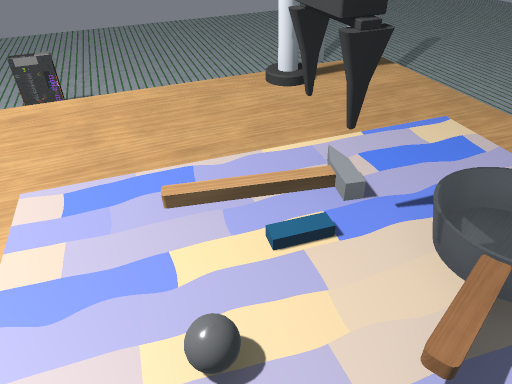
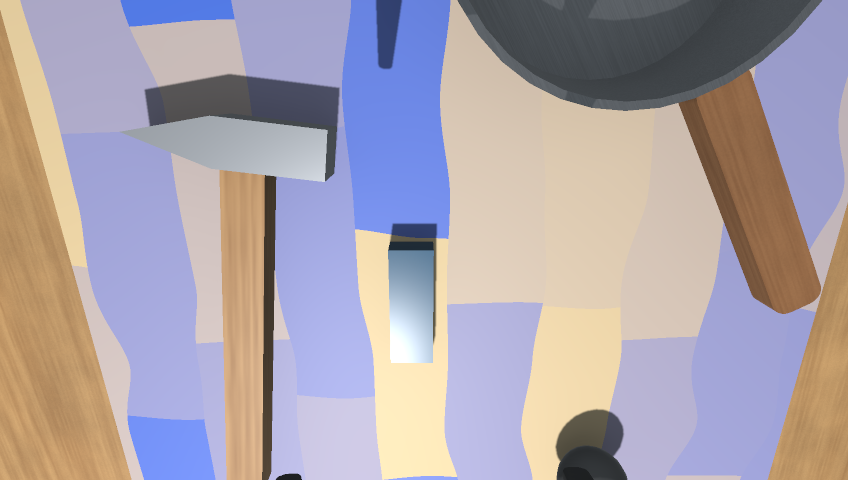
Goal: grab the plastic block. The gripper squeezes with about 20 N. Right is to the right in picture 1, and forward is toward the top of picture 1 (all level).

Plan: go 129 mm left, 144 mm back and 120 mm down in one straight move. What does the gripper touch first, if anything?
Nothing
